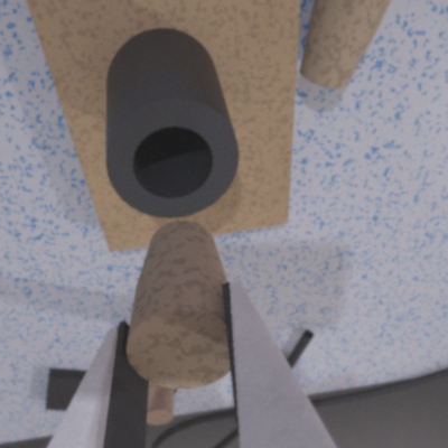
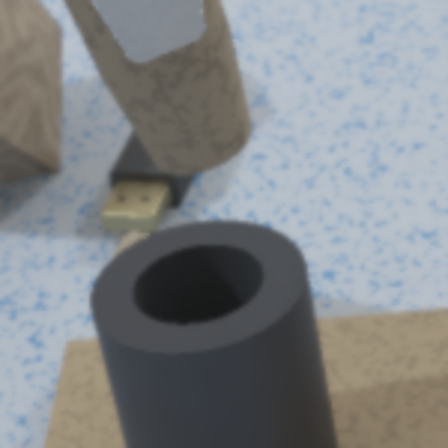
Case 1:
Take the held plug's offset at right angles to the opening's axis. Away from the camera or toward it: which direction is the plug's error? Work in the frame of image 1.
Away from the camera.
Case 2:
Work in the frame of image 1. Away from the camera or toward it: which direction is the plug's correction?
Toward the camera.
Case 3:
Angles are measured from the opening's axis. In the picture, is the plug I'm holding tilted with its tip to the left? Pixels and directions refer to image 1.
No
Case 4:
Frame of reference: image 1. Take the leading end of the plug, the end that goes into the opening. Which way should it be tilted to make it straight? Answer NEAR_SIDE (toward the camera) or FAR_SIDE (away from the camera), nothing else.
NEAR_SIDE
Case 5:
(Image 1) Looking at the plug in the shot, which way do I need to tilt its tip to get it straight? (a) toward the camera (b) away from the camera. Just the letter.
a
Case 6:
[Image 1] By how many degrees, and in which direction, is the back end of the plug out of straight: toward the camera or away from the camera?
8°, toward the camera
